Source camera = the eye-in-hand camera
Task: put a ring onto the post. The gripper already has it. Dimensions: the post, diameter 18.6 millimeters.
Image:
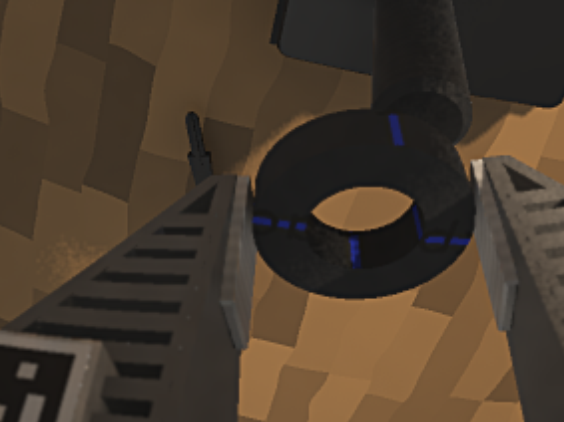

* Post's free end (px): (422, 124)
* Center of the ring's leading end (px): (360, 192)
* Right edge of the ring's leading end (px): (464, 182)
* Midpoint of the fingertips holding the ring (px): (361, 194)
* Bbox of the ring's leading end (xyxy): [254, 107, 464, 261]
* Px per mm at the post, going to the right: 5.6
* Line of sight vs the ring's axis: 42°
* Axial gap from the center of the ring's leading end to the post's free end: 12 mm
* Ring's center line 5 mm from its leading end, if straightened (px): (359, 212)
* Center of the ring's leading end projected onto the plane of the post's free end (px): (362, 146)
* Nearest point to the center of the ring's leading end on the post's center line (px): (425, 169)

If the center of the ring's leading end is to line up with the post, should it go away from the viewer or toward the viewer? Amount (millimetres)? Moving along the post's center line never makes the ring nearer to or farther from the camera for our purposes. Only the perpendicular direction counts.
5 mm toward

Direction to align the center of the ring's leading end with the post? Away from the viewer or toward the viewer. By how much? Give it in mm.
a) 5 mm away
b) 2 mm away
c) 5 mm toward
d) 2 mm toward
c

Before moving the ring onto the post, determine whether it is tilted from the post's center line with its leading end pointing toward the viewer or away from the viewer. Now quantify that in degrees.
1° away

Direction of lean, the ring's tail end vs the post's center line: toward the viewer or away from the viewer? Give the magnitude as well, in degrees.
1° toward

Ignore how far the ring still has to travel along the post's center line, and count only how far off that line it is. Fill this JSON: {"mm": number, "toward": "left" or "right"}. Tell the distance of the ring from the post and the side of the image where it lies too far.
{"mm": 11, "toward": "left"}

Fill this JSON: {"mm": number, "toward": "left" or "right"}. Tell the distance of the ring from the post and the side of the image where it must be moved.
{"mm": 11, "toward": "right"}
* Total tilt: 7°
